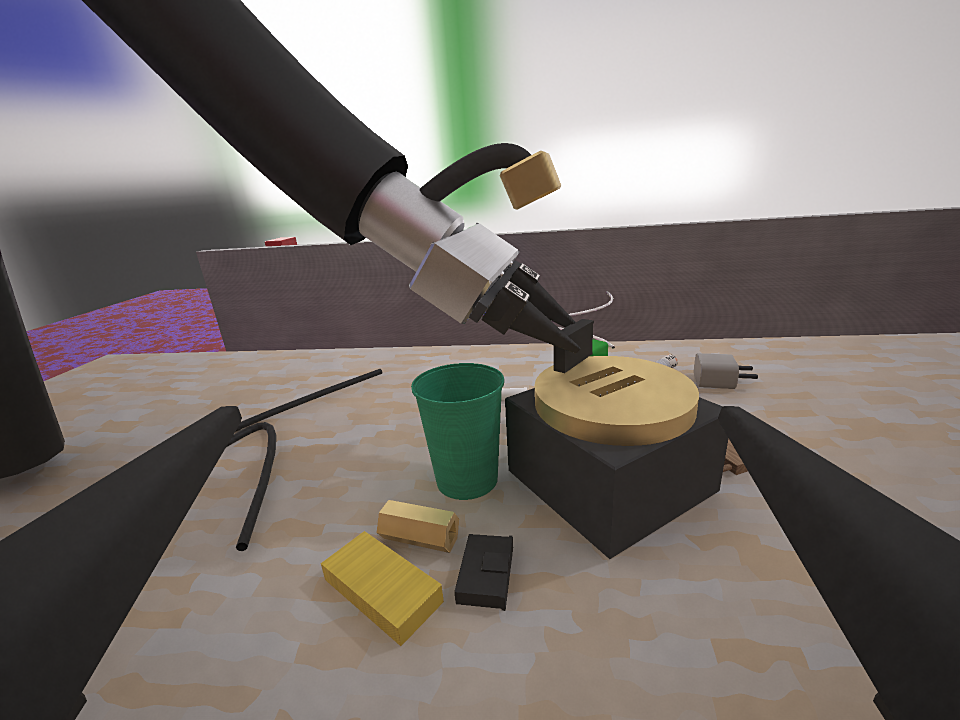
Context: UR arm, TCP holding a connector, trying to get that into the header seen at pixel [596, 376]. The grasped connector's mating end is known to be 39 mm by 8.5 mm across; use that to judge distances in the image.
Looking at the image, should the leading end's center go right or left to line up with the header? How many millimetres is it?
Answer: 15.3 mm right

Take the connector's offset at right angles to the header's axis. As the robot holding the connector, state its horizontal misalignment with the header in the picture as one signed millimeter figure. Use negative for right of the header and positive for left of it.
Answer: +15.3 mm

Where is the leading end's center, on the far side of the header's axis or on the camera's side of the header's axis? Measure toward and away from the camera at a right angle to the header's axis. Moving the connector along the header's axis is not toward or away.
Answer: far side

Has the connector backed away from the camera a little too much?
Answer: Yes

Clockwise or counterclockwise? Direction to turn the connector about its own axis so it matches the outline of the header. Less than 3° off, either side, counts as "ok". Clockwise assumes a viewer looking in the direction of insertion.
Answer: clockwise

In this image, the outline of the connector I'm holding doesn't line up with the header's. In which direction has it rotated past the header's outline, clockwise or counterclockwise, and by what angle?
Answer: Counterclockwise, 19°.

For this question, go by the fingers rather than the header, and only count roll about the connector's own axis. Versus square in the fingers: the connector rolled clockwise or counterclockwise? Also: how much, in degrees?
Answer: 26° clockwise
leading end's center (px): (573, 362)
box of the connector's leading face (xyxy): [553, 352, 592, 373]
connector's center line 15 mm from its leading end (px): (573, 342)
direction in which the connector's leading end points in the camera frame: [0.07, 0.92, 0.38]
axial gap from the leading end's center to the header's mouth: 2.4 mm
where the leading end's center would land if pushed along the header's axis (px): (573, 365)
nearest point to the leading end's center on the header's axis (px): (596, 372)
